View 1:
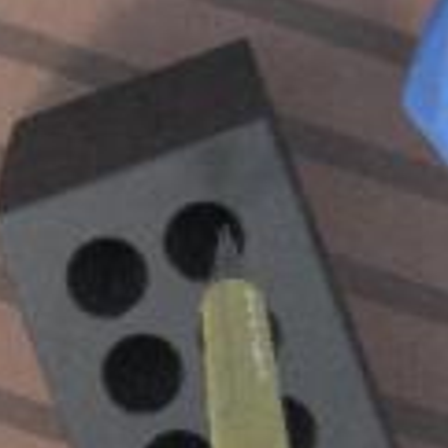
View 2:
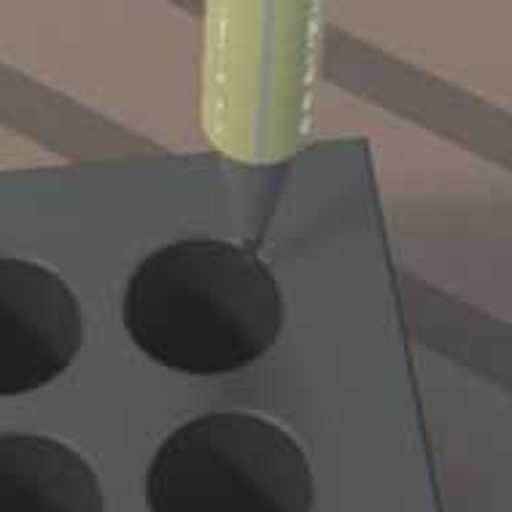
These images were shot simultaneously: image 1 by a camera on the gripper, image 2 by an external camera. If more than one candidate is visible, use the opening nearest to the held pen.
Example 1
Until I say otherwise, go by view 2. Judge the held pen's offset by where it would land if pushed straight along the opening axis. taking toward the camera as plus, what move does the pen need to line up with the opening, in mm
+3.5 mm
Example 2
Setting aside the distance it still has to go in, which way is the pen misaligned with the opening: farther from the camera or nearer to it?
Farther
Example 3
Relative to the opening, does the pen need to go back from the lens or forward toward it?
Forward toward the lens, 3.5 mm.
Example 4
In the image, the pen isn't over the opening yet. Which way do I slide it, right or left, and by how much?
Left, 4.2 mm
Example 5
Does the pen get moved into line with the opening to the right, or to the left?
left
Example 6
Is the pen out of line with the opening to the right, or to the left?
right
